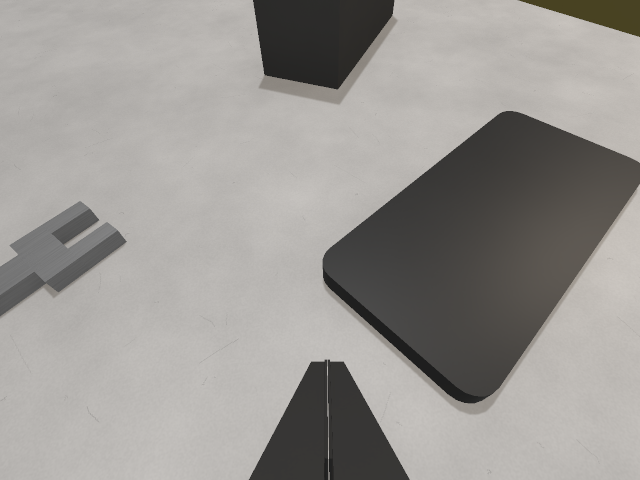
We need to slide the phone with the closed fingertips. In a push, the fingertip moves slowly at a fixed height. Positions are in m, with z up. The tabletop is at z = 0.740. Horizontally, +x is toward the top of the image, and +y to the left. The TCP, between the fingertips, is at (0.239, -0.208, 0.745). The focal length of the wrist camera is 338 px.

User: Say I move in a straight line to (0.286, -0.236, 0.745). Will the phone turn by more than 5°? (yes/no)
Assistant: yes

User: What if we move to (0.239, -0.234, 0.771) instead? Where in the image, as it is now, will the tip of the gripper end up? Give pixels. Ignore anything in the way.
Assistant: (424, 344)
